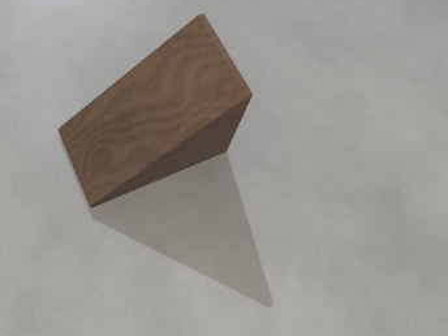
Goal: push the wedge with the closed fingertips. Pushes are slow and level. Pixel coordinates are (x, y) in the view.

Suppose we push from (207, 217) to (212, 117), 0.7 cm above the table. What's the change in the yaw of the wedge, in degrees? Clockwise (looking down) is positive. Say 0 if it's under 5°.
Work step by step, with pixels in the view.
In the view, it goes mostly up.
The center of mass is at (164, 115). Projected to the push's height, it's at (162, 125).
The push's line passes right of the center of mass.
Pushing up, right of the center of mass, turns it counterclockwise.
Answer: -18
